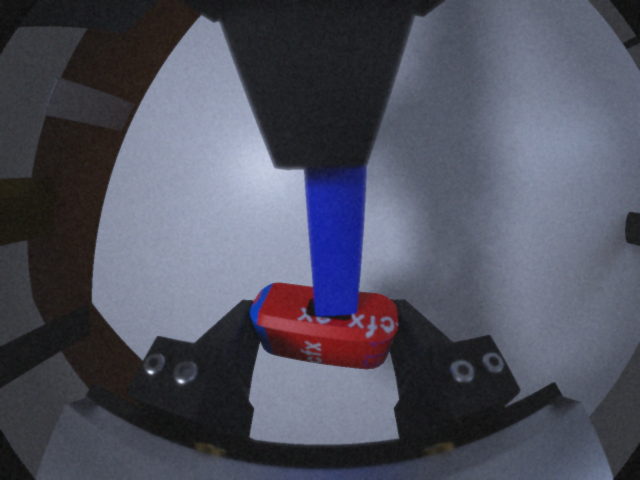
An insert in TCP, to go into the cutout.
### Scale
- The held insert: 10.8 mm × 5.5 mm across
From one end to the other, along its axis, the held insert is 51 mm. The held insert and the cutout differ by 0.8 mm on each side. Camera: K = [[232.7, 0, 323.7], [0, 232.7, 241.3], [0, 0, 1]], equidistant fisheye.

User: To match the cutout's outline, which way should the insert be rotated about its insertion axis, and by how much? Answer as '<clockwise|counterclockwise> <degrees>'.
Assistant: clockwise 13
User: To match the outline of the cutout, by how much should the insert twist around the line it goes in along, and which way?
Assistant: Clockwise, 13°.
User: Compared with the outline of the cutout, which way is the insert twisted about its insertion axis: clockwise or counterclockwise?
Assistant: It's twisted counterclockwise.
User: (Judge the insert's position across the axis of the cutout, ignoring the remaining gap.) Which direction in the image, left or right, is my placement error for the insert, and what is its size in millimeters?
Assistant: Right, 1.6 mm
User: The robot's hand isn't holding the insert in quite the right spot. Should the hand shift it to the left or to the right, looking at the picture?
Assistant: It should shift it to the left.
